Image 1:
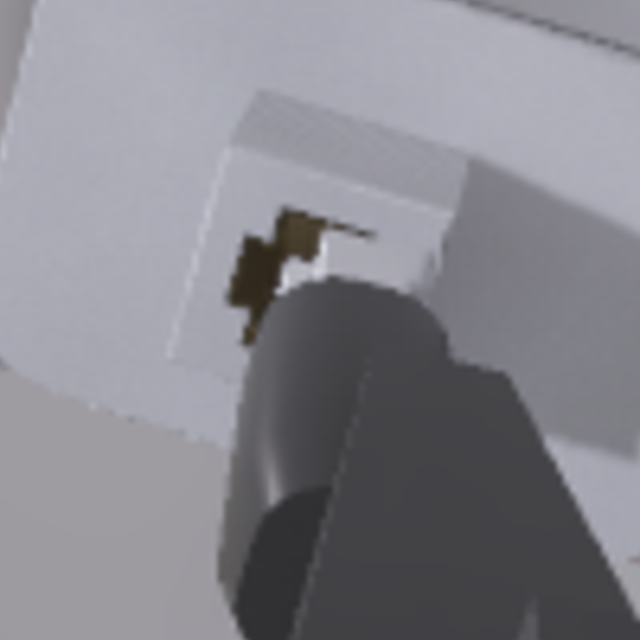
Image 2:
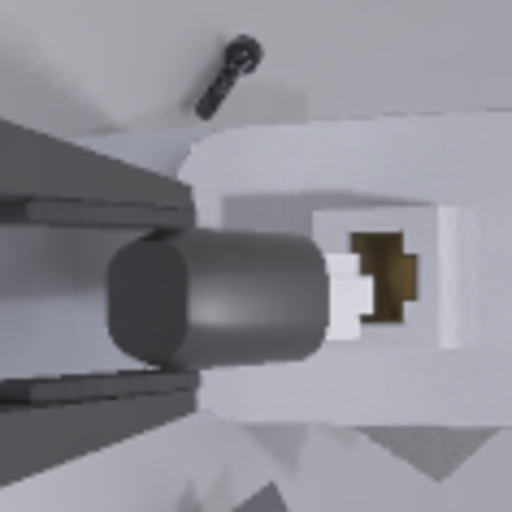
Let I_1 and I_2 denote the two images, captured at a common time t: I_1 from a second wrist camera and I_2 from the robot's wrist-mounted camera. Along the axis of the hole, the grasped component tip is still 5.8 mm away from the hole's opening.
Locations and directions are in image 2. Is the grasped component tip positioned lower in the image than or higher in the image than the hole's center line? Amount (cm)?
0.25 cm lower

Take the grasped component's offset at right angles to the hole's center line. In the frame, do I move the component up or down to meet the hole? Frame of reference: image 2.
up

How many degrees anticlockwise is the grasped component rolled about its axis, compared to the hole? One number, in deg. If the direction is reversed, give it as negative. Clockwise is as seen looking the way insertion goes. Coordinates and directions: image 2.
0.0

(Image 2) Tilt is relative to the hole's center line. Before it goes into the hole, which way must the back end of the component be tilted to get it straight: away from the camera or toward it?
The back end must be tilted 6.4° toward the camera.
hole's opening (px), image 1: (307, 291)
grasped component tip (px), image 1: (347, 302)
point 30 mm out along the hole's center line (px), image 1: (249, 439)
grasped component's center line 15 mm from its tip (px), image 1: (344, 380)
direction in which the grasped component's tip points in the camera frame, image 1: [0.00, -0.22, 0.98]
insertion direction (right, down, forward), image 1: [0.11, -0.18, 0.98]
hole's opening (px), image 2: (376, 278)
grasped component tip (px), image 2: (338, 296)
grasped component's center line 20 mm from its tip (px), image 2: (263, 298)
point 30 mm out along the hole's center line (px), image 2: (290, 278)
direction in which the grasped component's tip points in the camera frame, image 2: [0.58, -0.02, 0.81]
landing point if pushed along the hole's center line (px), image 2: (353, 296)
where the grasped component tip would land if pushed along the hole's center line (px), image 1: (355, 277)

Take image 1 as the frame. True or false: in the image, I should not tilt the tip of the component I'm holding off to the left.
True

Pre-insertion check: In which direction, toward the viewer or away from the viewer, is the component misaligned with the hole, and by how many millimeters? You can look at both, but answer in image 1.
Toward the viewer, 2.7 mm

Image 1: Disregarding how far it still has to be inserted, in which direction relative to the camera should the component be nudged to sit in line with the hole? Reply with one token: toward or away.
away
